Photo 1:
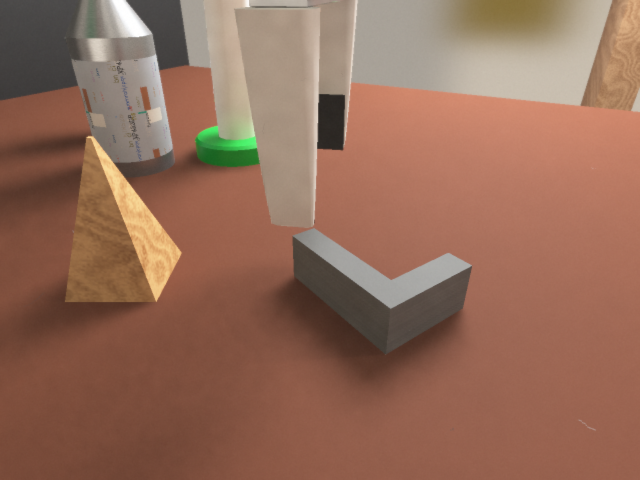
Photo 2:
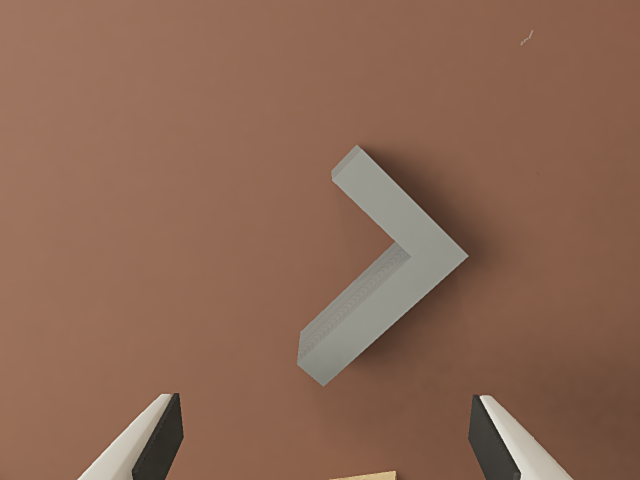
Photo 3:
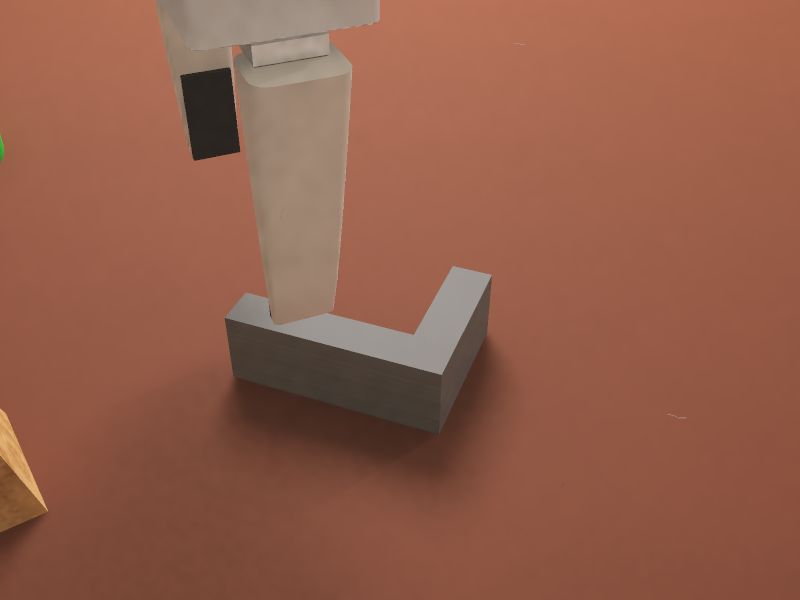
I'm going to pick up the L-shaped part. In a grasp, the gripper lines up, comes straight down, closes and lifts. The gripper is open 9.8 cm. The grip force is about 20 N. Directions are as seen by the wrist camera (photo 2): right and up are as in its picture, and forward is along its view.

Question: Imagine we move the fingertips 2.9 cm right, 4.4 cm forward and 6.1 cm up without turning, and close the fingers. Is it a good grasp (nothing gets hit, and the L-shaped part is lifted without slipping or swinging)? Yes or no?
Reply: Yes
